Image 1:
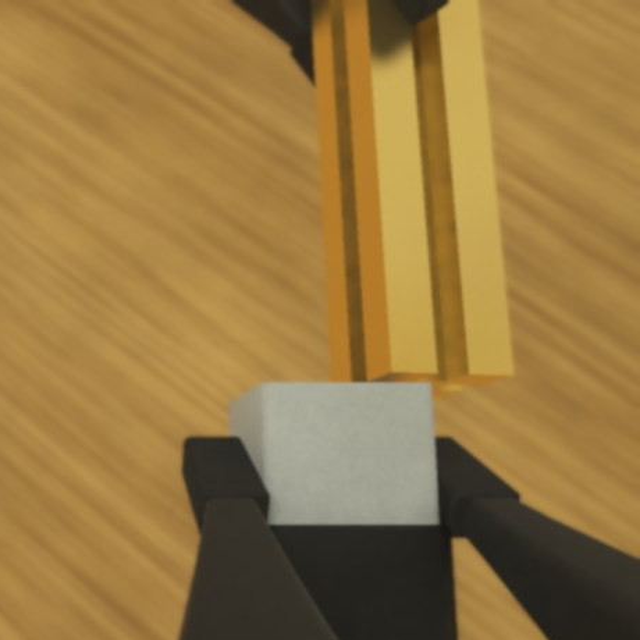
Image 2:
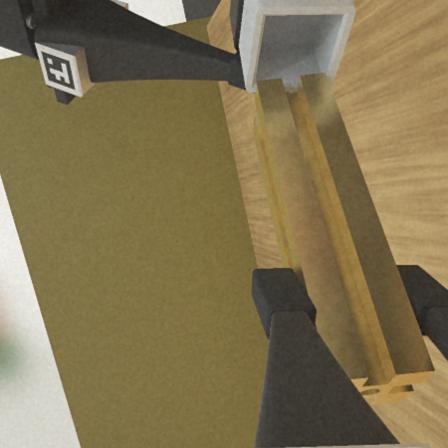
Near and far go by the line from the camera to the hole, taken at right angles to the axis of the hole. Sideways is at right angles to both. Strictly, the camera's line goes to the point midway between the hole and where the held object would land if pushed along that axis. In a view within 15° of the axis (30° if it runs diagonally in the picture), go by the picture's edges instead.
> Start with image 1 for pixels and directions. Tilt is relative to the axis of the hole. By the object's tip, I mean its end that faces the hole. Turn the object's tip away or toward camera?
away
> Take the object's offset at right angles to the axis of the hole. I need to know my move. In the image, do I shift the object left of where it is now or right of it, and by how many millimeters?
Left of it, 15.1 mm
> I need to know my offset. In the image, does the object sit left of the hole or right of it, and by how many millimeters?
Right of it, 15.1 mm
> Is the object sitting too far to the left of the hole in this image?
No
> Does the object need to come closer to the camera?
Yes.
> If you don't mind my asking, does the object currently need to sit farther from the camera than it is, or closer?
closer
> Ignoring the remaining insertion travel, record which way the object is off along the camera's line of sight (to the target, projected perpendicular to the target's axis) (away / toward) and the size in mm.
Away, 6.6 mm
